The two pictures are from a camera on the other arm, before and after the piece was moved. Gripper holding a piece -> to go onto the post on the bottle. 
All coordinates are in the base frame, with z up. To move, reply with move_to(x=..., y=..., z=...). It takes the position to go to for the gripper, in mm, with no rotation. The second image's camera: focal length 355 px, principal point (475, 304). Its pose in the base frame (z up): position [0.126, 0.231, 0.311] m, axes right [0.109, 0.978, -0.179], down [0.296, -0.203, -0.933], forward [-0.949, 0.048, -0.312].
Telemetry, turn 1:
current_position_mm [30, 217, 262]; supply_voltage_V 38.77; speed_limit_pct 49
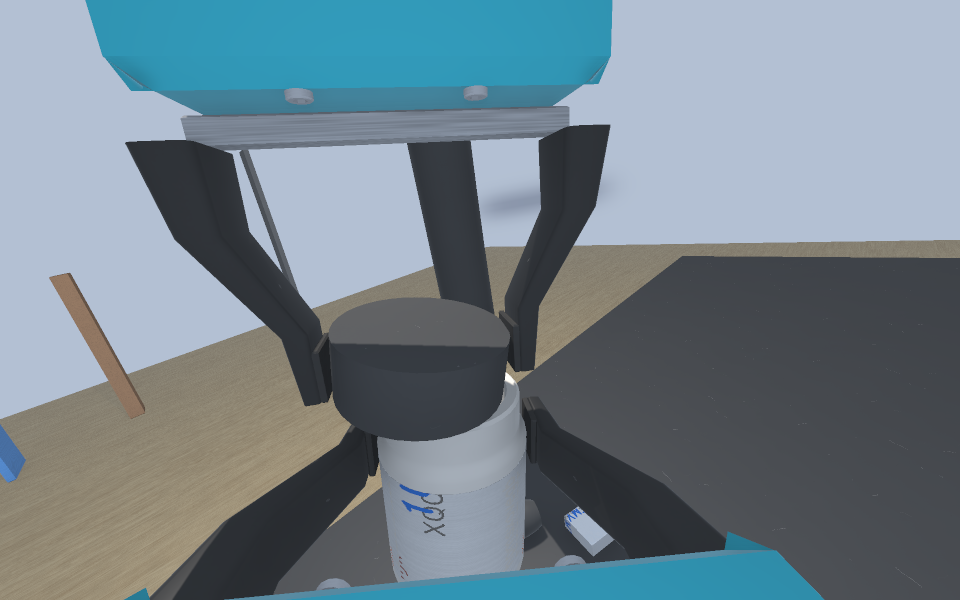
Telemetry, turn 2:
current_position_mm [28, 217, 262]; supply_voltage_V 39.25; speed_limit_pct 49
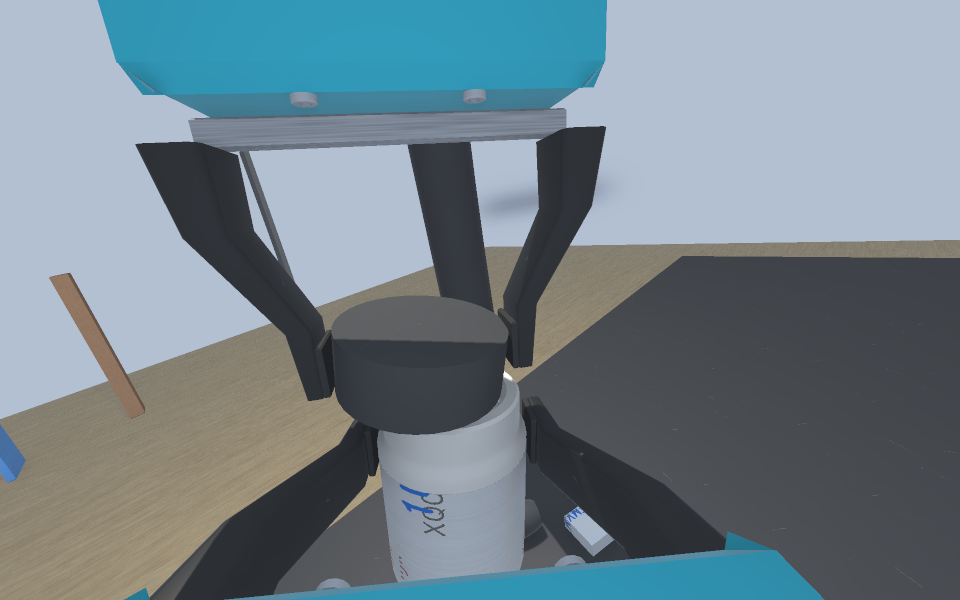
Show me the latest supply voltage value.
39.25 V
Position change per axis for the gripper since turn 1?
[-2, 0, 0]
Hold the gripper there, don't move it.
move_to(x=28, y=217, z=262)
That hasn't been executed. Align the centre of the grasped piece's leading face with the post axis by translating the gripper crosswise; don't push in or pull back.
move_to(x=28, y=226, z=261)
